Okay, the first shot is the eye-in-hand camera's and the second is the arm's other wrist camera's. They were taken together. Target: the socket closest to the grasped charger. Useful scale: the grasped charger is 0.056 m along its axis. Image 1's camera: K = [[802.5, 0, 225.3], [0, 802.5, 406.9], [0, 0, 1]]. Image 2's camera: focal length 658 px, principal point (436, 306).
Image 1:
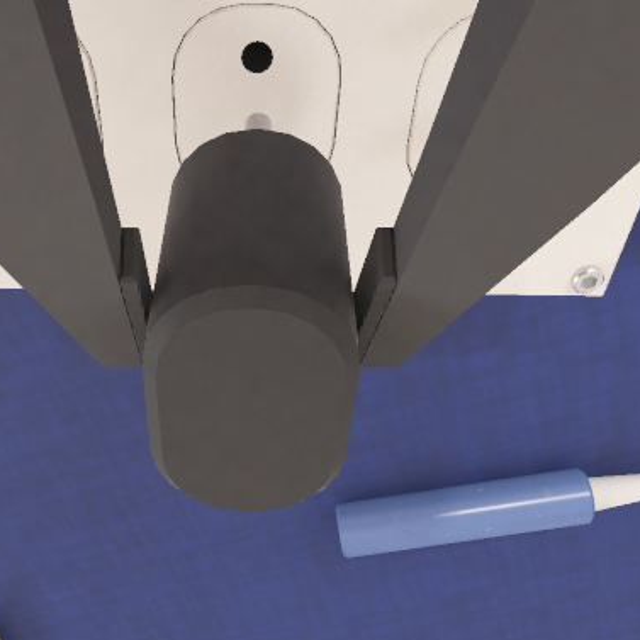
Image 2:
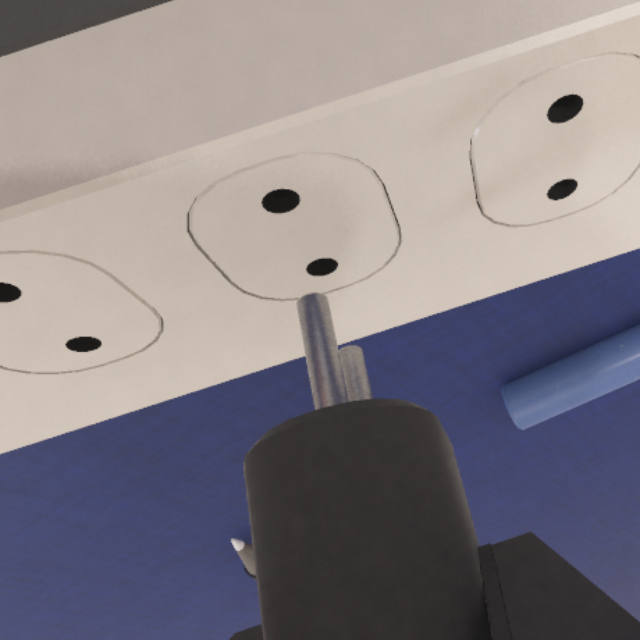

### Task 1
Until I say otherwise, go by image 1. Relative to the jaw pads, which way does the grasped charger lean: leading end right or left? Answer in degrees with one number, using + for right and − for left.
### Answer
2
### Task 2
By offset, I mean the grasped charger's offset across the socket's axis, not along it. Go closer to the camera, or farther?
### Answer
Closer.
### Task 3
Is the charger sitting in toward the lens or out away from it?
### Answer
out
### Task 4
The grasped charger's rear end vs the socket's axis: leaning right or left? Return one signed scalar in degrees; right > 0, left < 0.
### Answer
-1
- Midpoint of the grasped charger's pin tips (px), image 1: (256, 178)
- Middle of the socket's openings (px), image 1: (255, 112)
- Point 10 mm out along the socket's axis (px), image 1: (255, 139)
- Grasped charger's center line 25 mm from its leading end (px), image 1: (253, 266)
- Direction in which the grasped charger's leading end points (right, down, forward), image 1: [0.04, -0.71, 0.70]
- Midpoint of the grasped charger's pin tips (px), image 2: (331, 326)
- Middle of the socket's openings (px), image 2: (303, 237)
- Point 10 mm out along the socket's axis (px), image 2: (315, 291)
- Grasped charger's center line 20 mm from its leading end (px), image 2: (357, 454)
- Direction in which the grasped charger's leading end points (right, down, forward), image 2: [-0.25, -0.86, 0.46]
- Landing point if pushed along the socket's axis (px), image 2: (315, 253)
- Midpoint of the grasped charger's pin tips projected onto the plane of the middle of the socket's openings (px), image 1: (256, 139)
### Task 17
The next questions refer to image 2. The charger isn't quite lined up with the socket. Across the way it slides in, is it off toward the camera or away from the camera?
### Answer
away
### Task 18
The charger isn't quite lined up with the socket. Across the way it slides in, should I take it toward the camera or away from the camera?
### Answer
toward
